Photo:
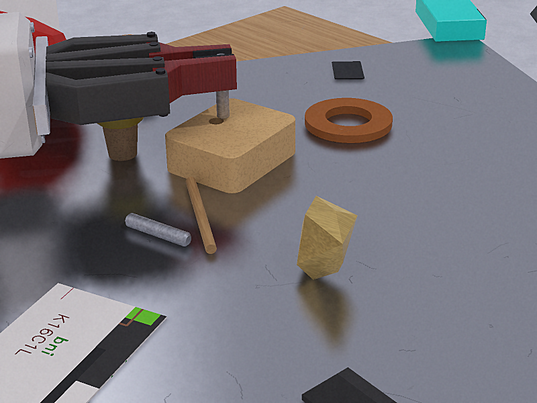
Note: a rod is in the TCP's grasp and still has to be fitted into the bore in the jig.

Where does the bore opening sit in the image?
(216, 121)
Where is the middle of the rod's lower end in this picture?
(223, 117)
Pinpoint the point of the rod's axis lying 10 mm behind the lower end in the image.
(222, 100)
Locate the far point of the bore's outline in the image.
(216, 117)
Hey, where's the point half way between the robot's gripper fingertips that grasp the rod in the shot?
(233, 66)
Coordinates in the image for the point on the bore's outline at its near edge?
(216, 124)
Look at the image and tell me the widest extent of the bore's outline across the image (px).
15 px
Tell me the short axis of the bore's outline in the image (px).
7 px
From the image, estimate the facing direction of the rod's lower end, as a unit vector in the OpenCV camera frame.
[0.01, 0.86, 0.51]
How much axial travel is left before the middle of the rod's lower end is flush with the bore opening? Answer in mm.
1.4 mm
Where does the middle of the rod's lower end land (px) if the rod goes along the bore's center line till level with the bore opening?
(223, 120)
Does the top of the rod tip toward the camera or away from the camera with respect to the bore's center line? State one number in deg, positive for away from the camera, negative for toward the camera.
0
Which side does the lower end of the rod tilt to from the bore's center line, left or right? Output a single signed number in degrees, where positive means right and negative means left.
0
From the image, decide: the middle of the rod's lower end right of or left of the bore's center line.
right
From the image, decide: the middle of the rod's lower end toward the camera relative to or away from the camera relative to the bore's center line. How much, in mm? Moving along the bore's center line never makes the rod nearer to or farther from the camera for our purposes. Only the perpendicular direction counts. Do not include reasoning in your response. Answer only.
away, 0.8 mm
